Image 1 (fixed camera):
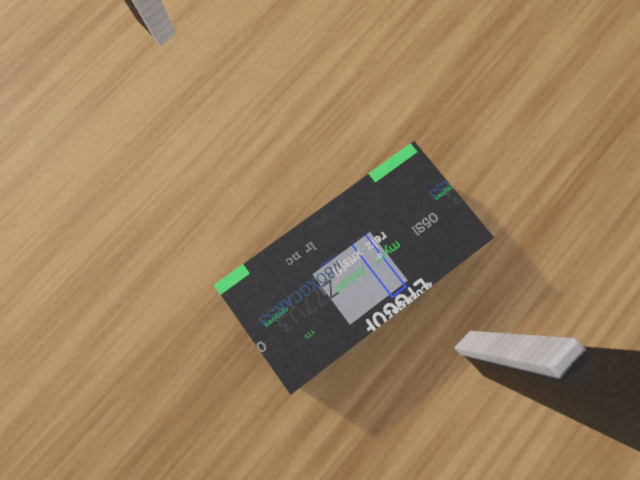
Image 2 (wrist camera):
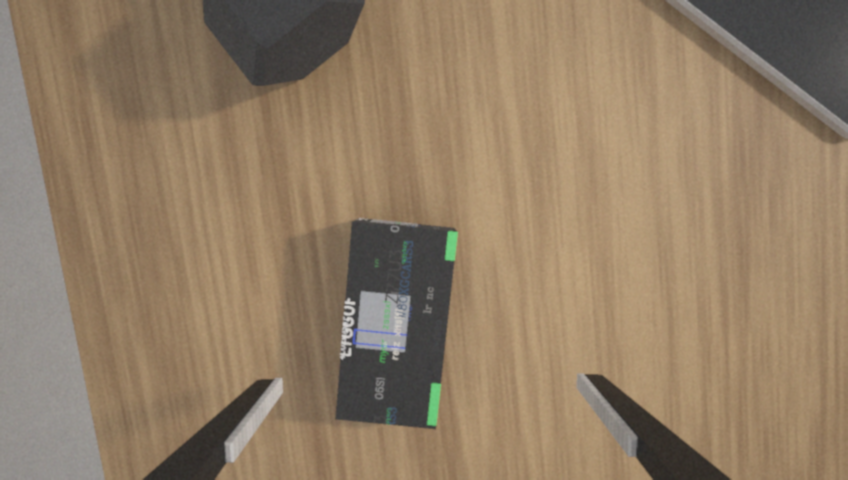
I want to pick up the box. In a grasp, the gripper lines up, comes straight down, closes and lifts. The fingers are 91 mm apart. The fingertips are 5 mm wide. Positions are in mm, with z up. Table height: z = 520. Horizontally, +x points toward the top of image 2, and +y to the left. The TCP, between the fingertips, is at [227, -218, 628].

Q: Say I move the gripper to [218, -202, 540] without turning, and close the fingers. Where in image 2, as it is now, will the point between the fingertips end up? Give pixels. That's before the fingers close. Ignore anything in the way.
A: [394, 327]

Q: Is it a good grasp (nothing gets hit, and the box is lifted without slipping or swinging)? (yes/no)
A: yes

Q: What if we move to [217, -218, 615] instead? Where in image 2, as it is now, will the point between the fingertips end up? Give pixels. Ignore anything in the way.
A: [429, 395]

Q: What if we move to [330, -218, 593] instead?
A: [428, 70]

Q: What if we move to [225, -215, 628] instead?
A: [417, 390]

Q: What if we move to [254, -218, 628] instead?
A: [429, 299]

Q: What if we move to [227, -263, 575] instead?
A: [533, 329]

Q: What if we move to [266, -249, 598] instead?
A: [513, 246]
